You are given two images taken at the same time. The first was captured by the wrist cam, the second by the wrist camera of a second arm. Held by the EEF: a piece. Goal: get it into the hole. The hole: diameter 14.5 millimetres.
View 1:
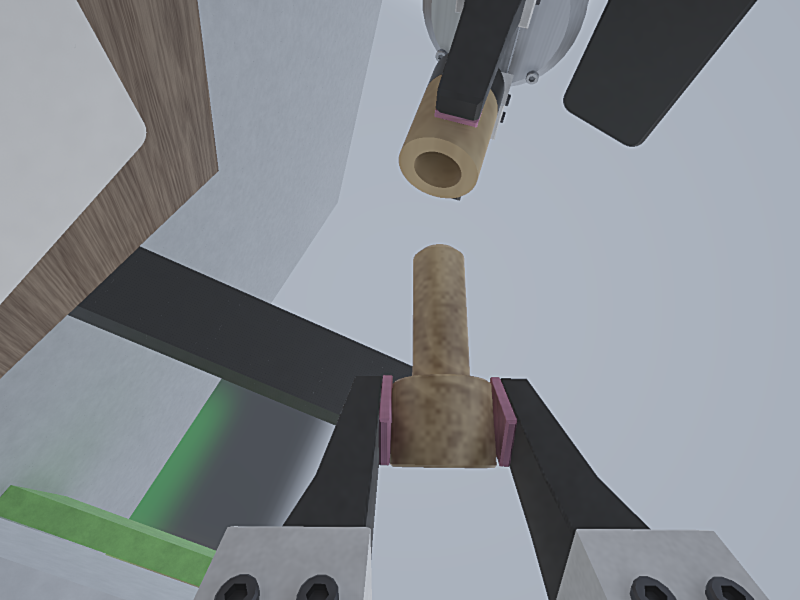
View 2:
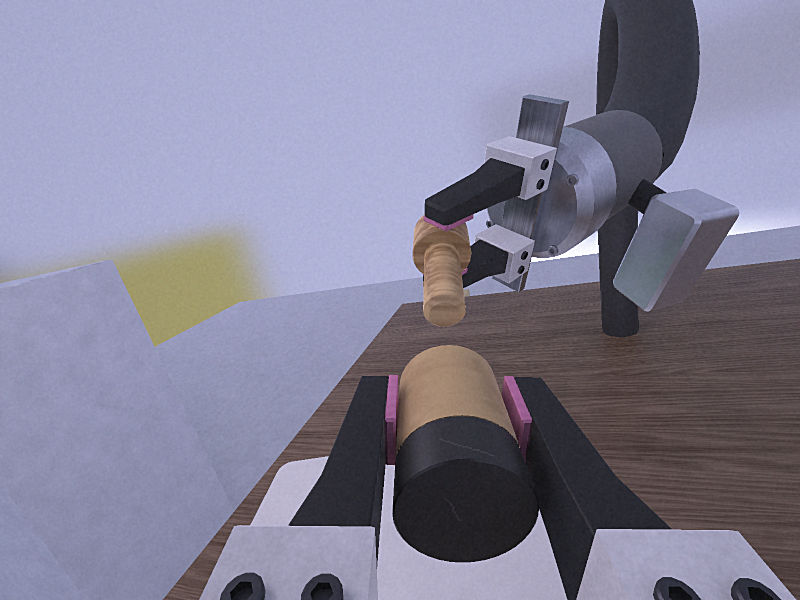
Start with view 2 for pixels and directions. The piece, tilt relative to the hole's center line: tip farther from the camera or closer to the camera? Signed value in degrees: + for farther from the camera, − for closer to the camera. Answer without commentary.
+16
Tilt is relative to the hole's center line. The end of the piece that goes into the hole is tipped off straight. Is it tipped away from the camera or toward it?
away
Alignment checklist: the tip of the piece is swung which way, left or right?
left
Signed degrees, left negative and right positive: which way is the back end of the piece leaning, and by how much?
+5°
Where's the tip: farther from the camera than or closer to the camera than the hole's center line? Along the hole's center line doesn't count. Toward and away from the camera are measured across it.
closer
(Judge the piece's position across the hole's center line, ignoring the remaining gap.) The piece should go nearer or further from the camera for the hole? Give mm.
Further, 7.5 mm.
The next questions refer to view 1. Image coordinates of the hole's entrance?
(437, 170)
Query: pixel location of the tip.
(438, 253)
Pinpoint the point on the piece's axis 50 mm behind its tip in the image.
(442, 457)
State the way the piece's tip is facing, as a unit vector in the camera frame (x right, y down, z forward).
[0.01, -0.92, 0.38]
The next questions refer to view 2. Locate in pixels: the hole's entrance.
(447, 387)
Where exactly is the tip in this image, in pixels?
(444, 314)
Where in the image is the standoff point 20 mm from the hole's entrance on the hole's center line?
(441, 348)
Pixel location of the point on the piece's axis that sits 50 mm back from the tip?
(440, 235)
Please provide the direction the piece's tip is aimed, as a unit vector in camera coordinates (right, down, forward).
[-0.04, 0.64, -0.77]
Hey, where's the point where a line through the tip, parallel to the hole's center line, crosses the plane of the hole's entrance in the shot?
(452, 360)
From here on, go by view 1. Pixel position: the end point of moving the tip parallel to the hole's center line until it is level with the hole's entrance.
(463, 175)
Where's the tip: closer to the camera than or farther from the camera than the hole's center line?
closer
